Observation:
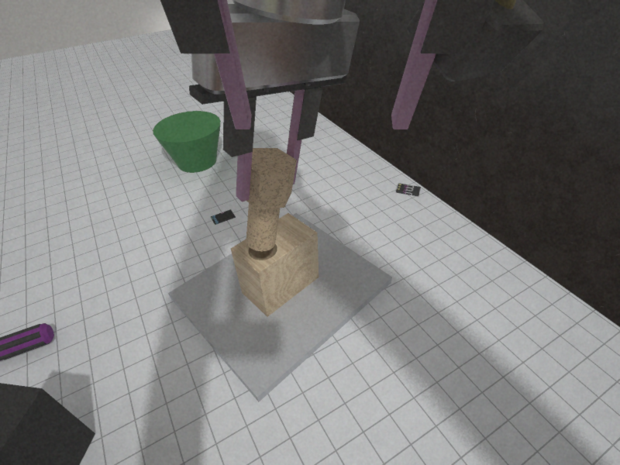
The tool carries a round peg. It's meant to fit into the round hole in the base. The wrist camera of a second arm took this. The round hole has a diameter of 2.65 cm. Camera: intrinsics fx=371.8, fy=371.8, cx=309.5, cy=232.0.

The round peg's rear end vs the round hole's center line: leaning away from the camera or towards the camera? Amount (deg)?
0 degrees

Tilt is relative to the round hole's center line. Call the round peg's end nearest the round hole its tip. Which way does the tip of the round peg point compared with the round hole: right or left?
Left

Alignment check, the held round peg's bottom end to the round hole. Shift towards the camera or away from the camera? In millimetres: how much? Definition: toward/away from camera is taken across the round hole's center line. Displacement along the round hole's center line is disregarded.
towards, 1 mm

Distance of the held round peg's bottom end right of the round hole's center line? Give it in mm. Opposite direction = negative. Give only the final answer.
0
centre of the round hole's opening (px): (262, 249)
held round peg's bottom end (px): (260, 241)
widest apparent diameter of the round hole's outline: 29 px
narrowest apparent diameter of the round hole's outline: 20 px
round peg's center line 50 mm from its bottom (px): (265, 196)
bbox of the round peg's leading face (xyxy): [246, 231, 275, 251]
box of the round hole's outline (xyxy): [248, 239, 277, 260]
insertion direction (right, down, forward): [0.04, 0.73, 0.68]
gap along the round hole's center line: 10 mm
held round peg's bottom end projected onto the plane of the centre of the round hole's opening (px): (262, 248)
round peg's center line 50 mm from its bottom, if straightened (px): (253, 197)
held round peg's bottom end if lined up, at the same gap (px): (261, 241)
